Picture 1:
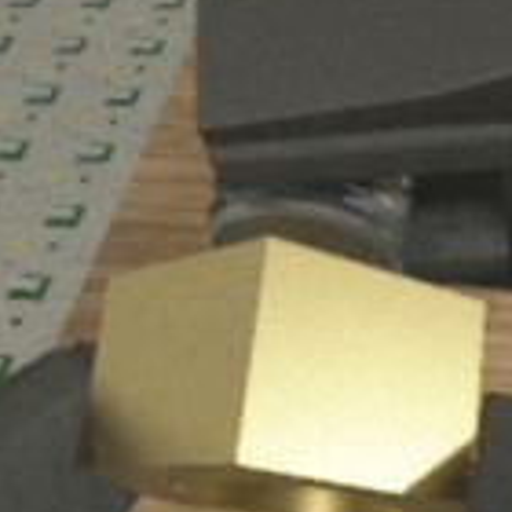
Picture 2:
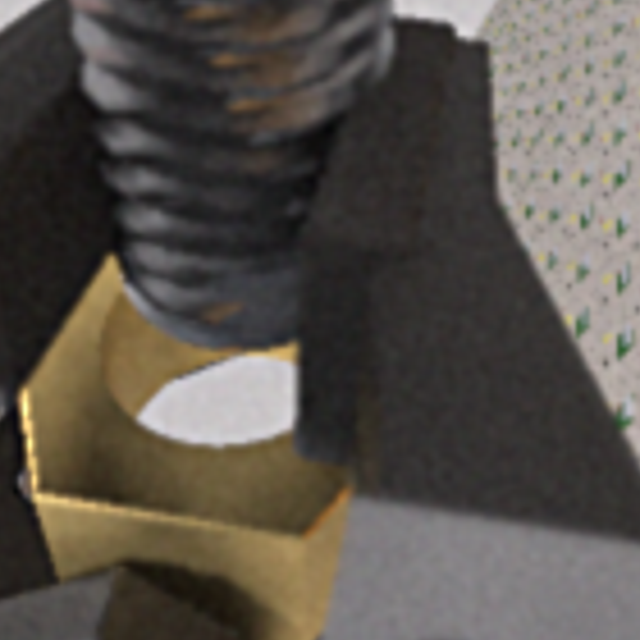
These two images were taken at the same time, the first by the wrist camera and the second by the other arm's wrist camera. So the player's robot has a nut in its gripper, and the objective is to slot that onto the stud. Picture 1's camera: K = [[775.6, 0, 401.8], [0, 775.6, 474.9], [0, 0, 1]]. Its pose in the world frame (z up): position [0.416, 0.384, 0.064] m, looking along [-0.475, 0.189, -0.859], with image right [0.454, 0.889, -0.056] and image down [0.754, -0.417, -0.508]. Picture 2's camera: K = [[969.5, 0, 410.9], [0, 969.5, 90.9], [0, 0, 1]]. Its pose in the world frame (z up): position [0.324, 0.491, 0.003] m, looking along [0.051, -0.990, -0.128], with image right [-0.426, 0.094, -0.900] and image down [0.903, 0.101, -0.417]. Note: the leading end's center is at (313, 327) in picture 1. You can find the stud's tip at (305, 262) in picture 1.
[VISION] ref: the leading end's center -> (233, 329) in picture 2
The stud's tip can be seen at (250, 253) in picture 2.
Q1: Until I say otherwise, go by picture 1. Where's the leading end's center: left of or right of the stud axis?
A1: right
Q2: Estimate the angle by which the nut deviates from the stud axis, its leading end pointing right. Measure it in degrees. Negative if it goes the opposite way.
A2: -1
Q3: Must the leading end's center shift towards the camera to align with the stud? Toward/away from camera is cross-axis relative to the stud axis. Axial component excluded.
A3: no
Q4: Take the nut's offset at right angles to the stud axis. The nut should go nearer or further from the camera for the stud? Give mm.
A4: Further, 1.9 mm.
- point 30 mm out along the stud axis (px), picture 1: (267, 511)
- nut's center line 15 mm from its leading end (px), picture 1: (297, 454)
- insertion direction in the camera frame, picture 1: [0.12, -0.98, 0.17]
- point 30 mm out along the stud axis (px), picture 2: (260, 434)
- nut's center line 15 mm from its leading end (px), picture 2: (239, 421)
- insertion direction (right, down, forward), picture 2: [0.07, -0.78, -0.62]
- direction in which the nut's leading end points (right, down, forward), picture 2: [0.07, -0.79, -0.61]
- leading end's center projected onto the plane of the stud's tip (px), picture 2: (228, 271)
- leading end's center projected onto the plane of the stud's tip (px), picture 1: (323, 258)
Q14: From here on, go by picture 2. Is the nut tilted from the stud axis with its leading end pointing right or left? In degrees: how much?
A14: right, 1°
